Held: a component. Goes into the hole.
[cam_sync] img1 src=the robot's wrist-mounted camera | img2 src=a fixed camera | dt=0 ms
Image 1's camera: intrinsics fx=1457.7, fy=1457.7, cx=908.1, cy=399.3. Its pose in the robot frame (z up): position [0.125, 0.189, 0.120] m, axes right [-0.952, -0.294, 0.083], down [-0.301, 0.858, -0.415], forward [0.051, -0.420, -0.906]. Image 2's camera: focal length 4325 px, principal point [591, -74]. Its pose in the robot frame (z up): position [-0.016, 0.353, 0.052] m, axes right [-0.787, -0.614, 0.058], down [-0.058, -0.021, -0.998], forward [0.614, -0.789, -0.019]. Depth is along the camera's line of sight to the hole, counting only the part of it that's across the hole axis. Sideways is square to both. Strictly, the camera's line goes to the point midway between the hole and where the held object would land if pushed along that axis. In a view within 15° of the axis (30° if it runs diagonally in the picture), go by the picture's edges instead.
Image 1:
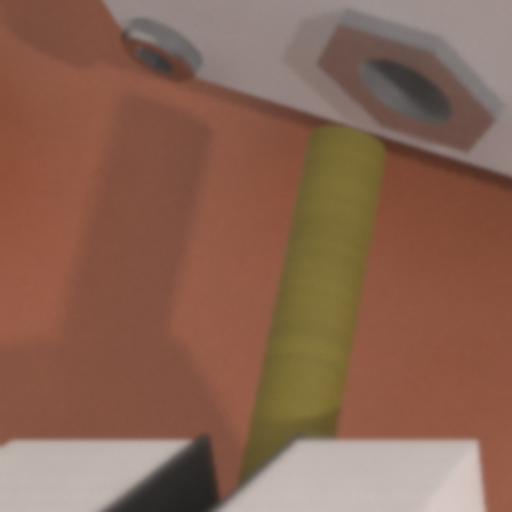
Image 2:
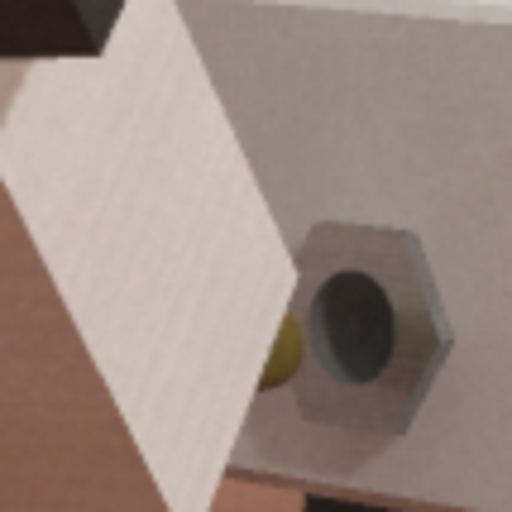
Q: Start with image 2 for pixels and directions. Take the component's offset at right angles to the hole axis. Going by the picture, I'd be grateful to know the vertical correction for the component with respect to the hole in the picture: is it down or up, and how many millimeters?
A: Up, 0.7 mm
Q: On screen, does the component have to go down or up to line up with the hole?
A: Up
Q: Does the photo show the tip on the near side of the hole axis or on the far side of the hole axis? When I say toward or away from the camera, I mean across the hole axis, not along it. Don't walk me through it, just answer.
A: Far side
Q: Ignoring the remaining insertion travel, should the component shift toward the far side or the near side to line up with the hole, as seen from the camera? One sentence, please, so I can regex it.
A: It should shift toward the near side.
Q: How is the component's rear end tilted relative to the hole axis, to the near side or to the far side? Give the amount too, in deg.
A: Near side, 17°
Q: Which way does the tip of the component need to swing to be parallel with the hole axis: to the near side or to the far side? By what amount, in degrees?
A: Near side, 17°
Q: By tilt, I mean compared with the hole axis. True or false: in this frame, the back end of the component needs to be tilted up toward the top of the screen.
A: True
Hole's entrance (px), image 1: [406, 91]
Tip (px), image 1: [347, 147]
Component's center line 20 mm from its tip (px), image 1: [305, 368]
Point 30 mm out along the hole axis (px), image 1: [227, 405]
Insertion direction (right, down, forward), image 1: [0.29, -0.86, 0.42]
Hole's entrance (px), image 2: [351, 327]
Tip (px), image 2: [263, 345]
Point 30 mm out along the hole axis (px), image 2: [39, 352]
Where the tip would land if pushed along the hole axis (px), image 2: [321, 340]
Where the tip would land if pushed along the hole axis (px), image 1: [379, 91]
